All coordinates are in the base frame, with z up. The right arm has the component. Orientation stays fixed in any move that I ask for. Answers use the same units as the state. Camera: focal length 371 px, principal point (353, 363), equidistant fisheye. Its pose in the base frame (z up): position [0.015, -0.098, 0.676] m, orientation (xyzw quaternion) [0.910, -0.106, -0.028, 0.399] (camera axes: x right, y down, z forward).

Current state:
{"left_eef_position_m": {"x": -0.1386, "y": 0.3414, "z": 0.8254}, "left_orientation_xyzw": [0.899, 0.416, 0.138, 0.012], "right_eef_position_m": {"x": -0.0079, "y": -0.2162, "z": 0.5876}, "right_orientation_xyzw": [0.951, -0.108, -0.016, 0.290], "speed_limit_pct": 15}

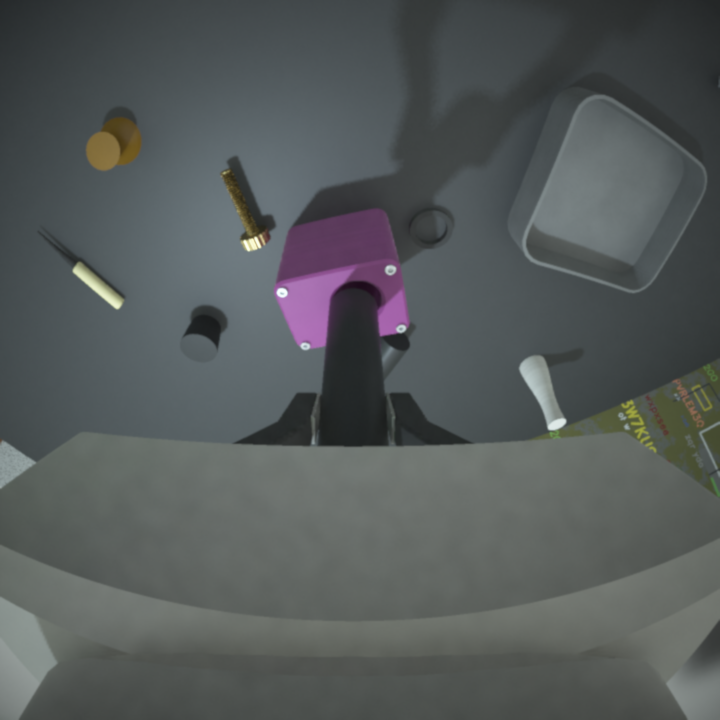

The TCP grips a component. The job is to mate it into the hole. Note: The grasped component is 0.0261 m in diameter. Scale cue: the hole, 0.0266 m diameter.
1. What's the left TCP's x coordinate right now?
-0.1386

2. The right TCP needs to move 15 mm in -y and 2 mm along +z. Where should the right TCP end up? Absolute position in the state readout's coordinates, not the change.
{"x": -0.0079, "y": -0.2312, "z": 0.5896}

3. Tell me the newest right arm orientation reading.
[0.951, -0.108, -0.016, 0.290]
